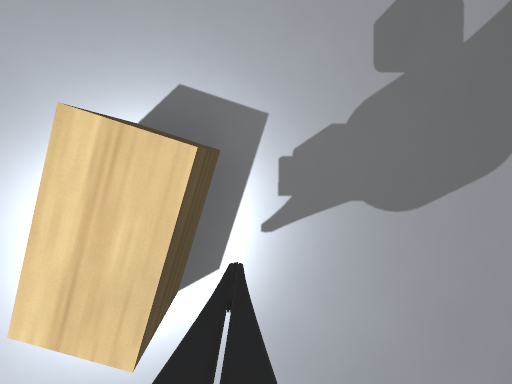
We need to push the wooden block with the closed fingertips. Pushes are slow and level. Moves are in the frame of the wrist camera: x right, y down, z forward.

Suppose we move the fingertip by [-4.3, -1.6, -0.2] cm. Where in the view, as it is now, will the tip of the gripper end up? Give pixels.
[155, 237]

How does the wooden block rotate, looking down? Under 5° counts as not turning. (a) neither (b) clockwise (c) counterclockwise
a

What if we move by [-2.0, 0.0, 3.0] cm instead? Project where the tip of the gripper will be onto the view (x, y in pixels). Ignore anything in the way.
[208, 254]

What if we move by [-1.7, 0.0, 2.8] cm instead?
[212, 255]

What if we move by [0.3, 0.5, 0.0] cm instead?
[241, 277]
